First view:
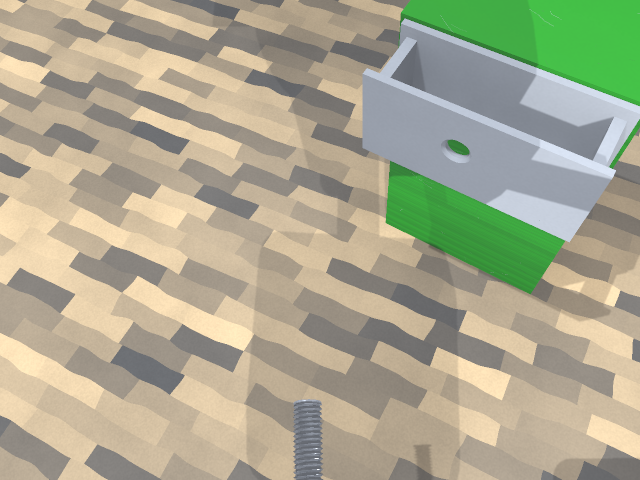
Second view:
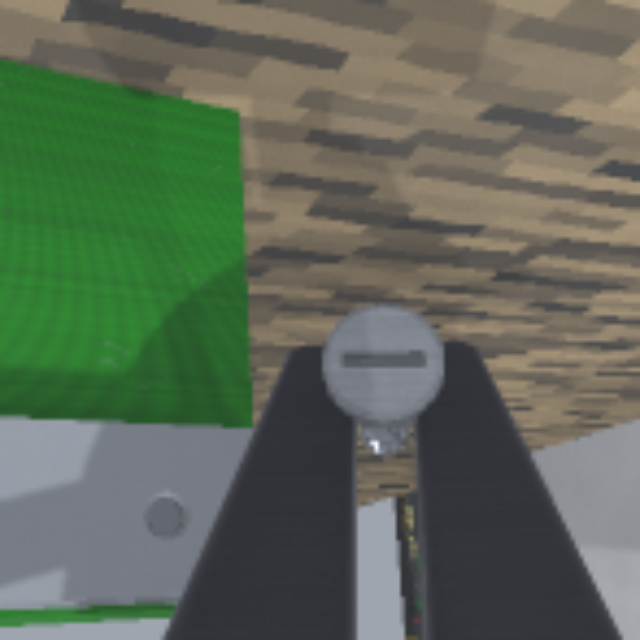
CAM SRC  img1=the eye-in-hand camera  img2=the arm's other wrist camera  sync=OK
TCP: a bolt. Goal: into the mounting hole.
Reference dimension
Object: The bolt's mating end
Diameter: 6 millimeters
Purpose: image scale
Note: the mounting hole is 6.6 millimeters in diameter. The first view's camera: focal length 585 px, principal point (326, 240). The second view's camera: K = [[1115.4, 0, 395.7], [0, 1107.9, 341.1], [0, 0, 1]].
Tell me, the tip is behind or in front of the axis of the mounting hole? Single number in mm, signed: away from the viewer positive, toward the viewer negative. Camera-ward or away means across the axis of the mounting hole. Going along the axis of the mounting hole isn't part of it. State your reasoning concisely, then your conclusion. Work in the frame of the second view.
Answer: The second view: tip at (385, 432), mounting hole at (167, 515)
The first view: tip at (307, 402), mounting hole at (455, 151)
Let g be the gap along the axis, d the offset away from the second view's camera, and s the offset downward in the second view
s ≈ -0.7 mm
In the second view it looks 27.4 mm out along the axis: 0.4 g + 0.92 d = 27.4
In the first view it looks 58.0 mm out along the axis: 0.81 g + 0.29 d - 0.51 s = 58.0
Solving: g = 71.7 mm, d = -1.4 mm
Answer: -1.4

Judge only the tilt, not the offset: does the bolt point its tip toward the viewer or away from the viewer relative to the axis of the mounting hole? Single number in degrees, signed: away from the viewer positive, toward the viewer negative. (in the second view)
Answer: 31

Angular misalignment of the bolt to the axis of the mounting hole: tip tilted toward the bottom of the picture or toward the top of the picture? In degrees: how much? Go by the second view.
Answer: Down, 11 degrees
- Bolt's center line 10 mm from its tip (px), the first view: (308, 453)
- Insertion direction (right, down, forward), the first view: [0.52, -0.76, 0.38]
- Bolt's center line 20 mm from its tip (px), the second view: (384, 393)
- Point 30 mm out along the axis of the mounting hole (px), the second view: (243, 488)
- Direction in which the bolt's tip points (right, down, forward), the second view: [0.00, 0.28, 0.96]
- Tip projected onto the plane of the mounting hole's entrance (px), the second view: (160, 513)
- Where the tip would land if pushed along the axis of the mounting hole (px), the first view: (460, 154)
